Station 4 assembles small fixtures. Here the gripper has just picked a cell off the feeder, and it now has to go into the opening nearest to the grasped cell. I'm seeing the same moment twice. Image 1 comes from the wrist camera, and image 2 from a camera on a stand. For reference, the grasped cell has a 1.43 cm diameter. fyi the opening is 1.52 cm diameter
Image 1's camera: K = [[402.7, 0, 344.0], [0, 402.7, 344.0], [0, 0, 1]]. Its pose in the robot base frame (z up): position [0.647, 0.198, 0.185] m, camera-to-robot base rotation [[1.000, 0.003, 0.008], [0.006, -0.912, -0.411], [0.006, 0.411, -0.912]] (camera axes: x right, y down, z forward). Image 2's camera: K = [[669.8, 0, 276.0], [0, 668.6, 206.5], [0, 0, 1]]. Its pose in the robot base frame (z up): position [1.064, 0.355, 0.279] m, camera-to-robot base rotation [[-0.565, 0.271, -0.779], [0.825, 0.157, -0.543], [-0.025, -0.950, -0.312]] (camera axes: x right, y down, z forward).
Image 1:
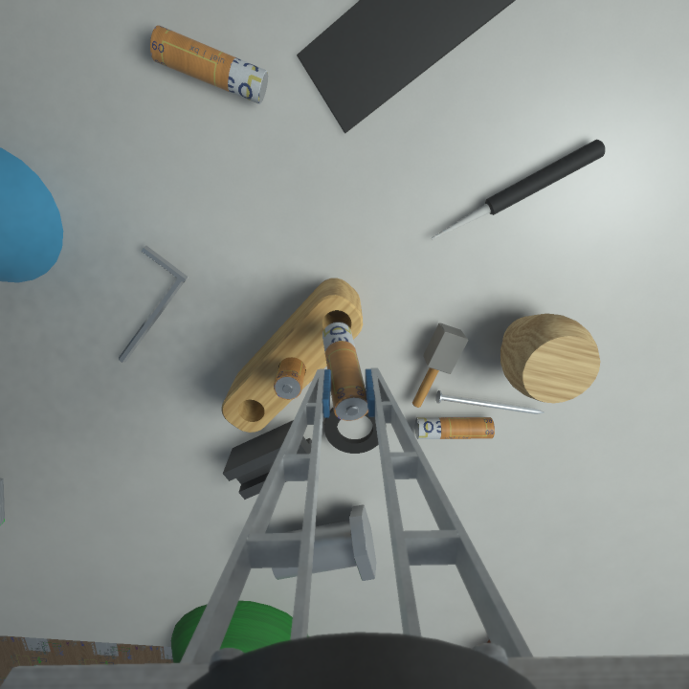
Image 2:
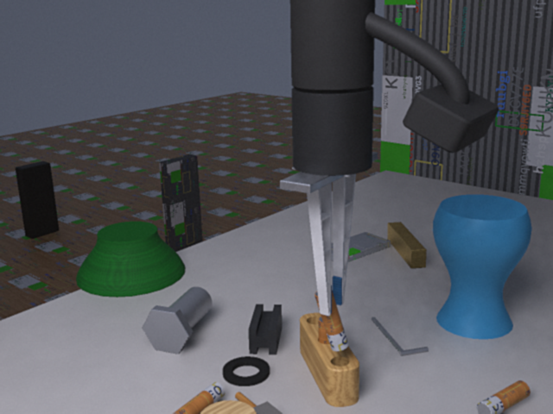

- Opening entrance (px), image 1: [337, 323]
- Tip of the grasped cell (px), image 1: [336, 334]
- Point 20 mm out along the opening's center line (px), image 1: [336, 339]
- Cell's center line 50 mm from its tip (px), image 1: [351, 409]
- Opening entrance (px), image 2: [339, 361]
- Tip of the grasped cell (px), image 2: [340, 346]
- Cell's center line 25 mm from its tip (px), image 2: [331, 319]
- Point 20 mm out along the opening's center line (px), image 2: [340, 339]
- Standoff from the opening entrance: 13.5 mm
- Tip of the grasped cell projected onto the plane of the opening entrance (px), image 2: [339, 361]
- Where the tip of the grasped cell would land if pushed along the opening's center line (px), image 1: [337, 323]
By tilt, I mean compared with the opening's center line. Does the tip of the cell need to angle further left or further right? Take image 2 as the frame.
Further left
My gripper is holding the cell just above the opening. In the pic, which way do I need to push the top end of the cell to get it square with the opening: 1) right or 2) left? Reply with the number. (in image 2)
1
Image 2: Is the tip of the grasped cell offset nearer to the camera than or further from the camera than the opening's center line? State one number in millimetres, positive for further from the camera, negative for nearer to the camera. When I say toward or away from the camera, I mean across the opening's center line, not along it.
0.0
